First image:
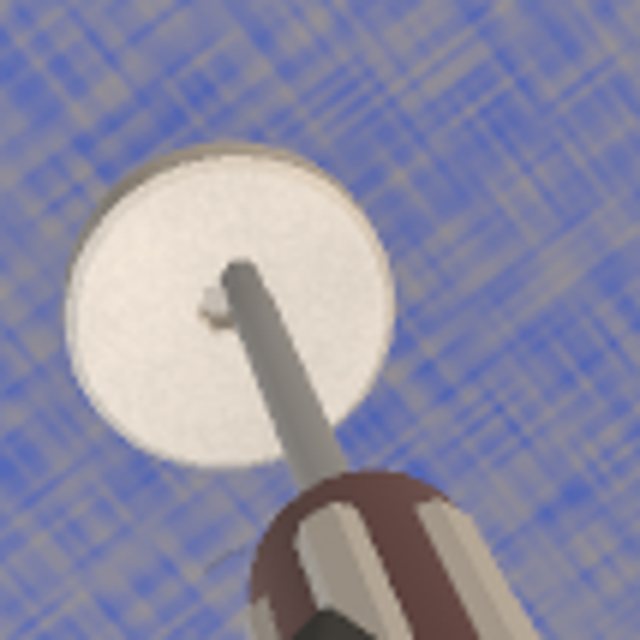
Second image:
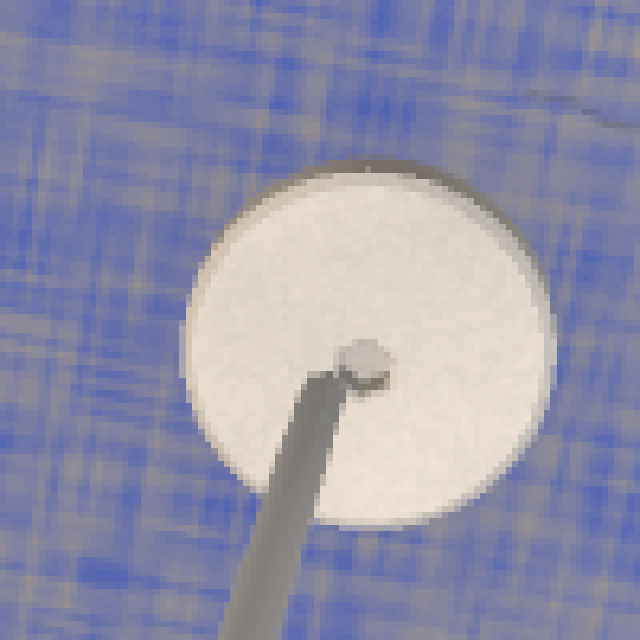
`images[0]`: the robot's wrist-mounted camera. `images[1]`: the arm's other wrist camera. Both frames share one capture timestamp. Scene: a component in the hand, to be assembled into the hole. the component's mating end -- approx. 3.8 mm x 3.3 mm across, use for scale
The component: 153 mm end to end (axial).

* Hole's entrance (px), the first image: [225, 309]
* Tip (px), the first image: [240, 278]
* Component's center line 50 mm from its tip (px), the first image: [304, 432]
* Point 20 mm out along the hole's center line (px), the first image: [252, 387]
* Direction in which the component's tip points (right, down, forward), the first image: [-0.18, -0.14, 0.97]
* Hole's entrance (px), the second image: [363, 370]
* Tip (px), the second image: [323, 391]
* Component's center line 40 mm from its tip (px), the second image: [256, 609]
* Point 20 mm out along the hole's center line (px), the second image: [350, 449]
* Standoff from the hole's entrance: 1.3 mm
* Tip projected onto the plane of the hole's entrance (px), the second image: [324, 386]
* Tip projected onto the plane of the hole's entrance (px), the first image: [238, 274]

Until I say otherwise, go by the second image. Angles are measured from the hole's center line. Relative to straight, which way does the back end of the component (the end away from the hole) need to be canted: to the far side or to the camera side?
Camera side

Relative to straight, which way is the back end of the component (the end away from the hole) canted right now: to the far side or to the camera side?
Far side

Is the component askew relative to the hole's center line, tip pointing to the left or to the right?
Right

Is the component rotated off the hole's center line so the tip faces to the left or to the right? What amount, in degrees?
Right, 2 degrees

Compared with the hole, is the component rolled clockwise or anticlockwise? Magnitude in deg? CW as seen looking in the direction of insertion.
Can't tell exactly from this view: somewhere between 30 degrees clockwise and 2 degrees anticlockwise. A closer look or another angle would help.

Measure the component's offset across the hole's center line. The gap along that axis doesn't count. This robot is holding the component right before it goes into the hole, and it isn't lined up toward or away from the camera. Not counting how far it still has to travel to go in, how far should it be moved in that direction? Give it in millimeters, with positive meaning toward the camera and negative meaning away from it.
+1.9 mm

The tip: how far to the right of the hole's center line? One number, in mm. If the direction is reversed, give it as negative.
-2.8

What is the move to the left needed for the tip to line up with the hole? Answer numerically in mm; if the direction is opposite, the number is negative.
-2.8

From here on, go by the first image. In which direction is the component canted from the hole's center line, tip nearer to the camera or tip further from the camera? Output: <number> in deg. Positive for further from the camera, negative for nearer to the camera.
5

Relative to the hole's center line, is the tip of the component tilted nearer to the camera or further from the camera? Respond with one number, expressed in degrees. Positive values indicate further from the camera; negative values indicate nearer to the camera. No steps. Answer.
5
